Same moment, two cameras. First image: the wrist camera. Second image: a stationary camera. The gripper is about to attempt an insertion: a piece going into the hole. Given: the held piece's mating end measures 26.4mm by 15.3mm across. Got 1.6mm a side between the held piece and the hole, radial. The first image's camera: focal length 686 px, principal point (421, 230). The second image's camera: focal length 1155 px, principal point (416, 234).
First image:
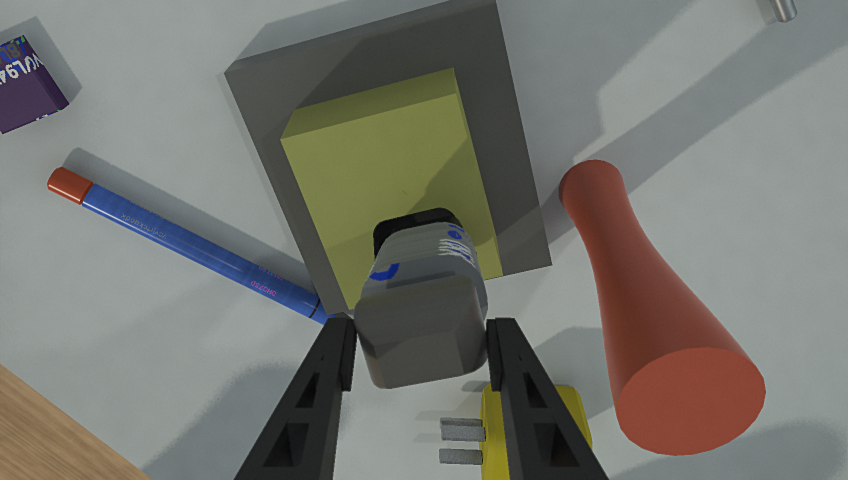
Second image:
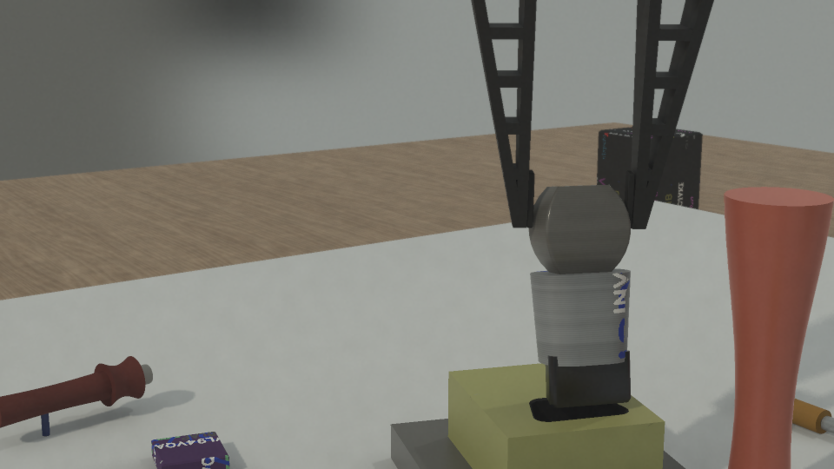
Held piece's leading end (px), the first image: (429, 243)
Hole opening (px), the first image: (418, 242)
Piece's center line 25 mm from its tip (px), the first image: (426, 277)
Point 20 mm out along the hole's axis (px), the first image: (418, 279)
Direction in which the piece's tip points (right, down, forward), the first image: [0.04, -0.34, 0.94]
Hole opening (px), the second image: (573, 406)
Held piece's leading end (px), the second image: (583, 401)
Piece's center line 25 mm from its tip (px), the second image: (581, 321)
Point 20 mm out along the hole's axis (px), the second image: (575, 345)
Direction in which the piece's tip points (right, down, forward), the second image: [0.03, 1.00, 0.04]
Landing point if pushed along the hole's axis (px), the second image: (583, 406)
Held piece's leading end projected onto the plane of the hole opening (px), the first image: (429, 240)
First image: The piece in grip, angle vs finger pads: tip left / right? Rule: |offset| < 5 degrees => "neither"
neither
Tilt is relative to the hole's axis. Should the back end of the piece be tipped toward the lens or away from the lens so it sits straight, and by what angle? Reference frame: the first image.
Away from the lens, 10.0°
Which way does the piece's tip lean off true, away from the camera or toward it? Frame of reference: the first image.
Away
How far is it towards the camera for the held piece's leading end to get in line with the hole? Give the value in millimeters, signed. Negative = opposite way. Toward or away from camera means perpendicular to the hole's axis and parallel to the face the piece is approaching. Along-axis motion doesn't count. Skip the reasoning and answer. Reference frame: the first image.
-0.6
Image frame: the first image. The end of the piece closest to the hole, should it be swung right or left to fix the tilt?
It should be swung left.
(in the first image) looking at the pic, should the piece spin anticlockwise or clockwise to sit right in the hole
anticlockwise
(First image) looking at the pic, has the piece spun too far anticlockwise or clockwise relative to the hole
clockwise
